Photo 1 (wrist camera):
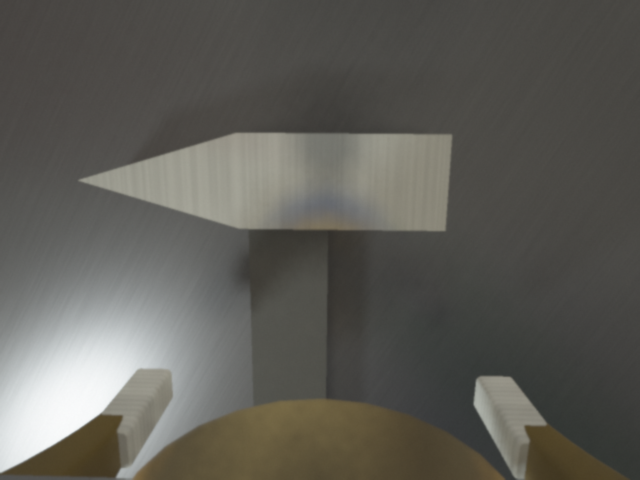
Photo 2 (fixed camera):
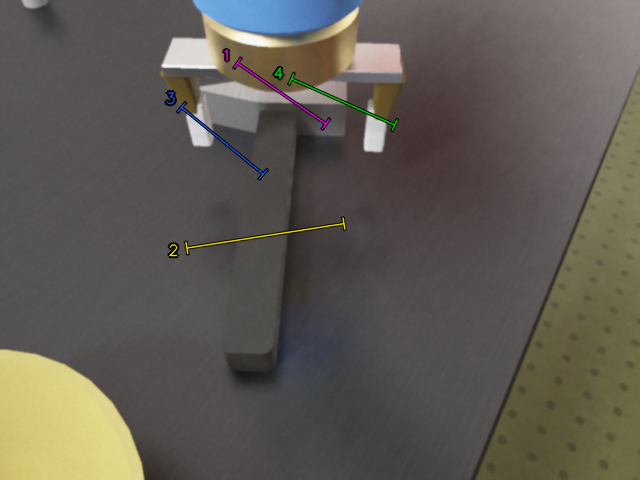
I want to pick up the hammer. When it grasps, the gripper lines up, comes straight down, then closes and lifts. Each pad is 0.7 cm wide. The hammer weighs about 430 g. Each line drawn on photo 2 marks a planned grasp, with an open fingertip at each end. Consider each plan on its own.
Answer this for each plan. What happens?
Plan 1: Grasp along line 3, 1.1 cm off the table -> A finger hits the hammer on the way in.
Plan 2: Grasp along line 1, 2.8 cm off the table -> The fingers miss it, and close on air.
